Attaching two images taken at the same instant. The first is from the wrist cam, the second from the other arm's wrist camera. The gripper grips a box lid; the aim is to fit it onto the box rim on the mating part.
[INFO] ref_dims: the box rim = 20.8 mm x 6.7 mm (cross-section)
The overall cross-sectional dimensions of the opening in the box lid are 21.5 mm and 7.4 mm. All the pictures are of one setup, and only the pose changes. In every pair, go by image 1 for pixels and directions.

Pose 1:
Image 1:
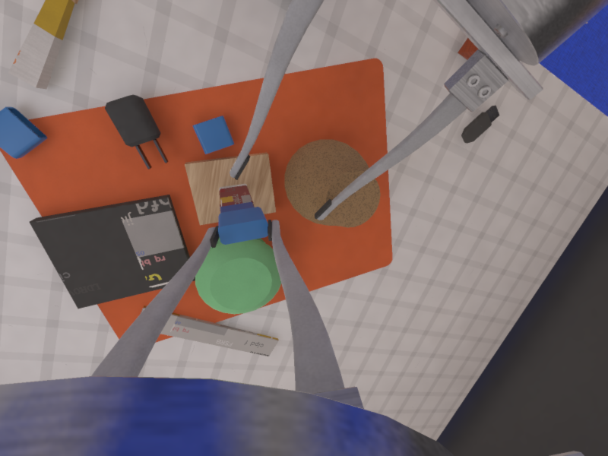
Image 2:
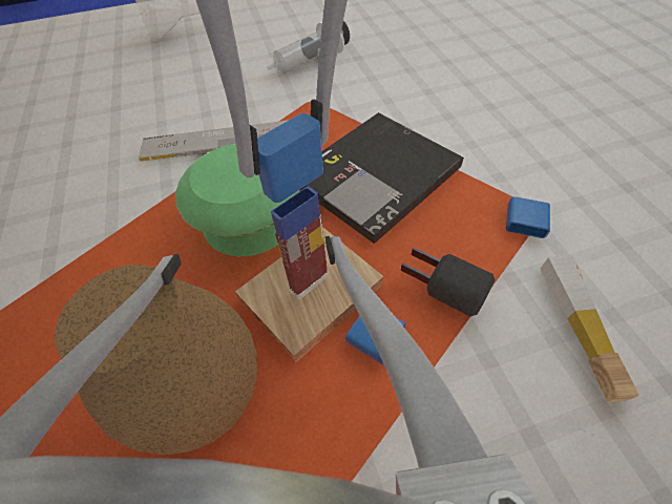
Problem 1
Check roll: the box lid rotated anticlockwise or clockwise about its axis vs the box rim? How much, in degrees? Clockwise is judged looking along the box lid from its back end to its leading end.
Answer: 0.0 degrees
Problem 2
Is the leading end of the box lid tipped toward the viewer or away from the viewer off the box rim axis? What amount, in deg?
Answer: away, 0.7 degrees
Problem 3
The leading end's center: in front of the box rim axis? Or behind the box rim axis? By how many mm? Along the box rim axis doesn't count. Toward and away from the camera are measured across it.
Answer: in front, 4.2 mm
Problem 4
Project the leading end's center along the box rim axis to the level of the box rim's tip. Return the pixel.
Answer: (239, 209)

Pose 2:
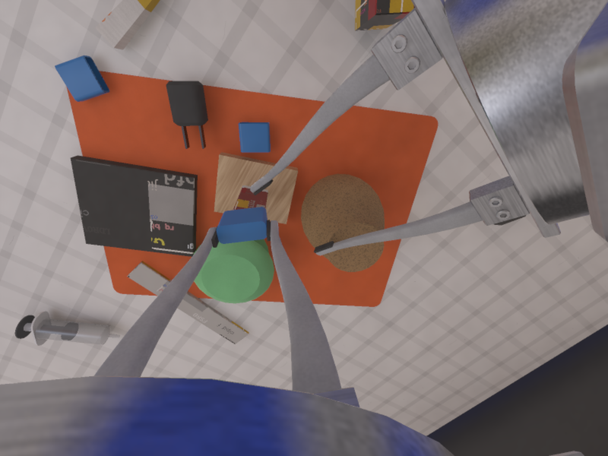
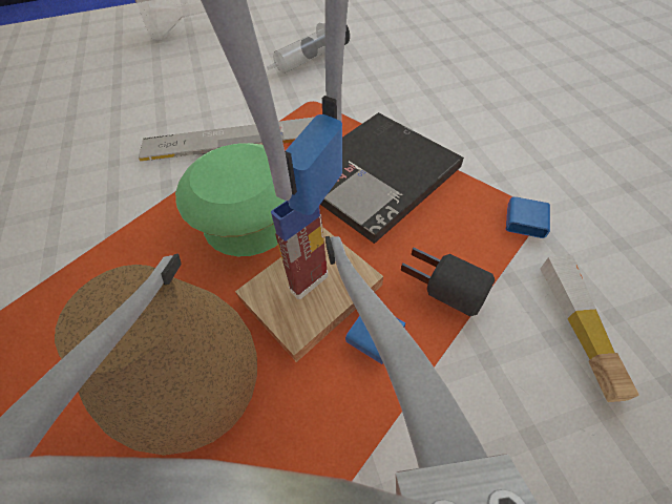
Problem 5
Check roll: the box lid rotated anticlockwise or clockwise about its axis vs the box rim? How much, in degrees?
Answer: anticlockwise, 17.1 degrees
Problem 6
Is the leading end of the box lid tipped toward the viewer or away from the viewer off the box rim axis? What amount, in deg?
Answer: away, 4.5 degrees
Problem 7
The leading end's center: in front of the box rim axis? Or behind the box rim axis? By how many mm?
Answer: in front, 16.3 mm
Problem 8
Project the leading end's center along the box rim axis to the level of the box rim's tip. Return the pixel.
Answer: (249, 203)

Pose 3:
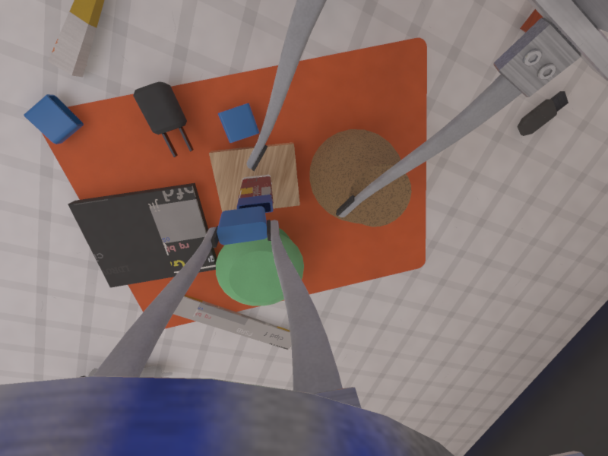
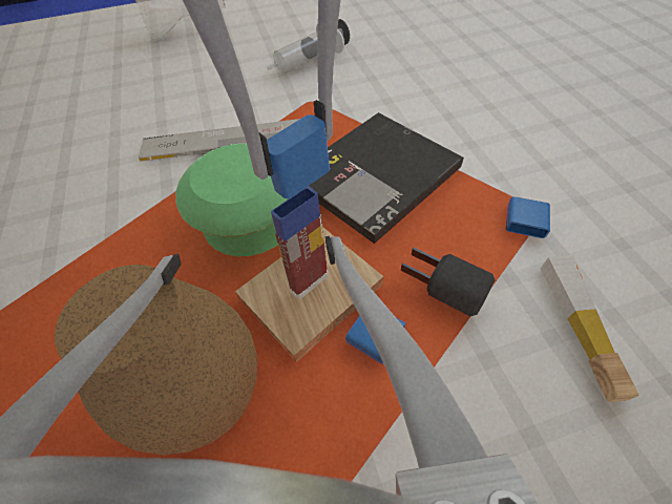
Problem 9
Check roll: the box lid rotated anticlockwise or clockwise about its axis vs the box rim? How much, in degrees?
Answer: clockwise, 0.3 degrees
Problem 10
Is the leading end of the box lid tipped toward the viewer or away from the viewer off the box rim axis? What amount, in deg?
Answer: toward, 0.9 degrees
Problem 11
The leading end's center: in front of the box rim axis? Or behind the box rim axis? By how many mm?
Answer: behind, 1.9 mm
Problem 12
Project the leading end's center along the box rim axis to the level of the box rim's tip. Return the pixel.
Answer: (244, 210)
